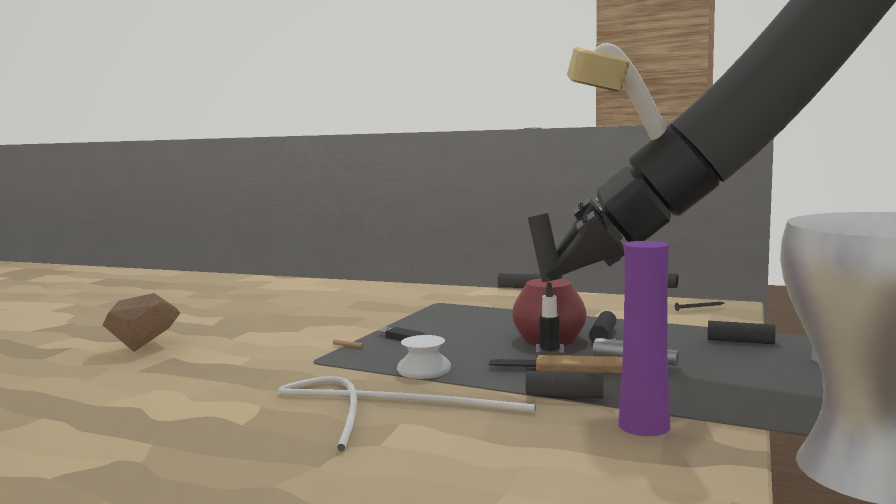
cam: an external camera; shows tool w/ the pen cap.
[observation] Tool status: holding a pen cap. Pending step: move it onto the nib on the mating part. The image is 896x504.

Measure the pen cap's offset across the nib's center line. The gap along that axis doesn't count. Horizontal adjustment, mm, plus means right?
-2 mm

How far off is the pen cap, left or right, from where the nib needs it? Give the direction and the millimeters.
2 mm right

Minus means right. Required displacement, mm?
2 mm

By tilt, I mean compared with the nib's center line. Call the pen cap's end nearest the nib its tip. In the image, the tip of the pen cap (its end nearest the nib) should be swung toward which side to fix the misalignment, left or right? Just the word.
left

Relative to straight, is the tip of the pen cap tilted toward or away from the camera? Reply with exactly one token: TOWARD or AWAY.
TOWARD
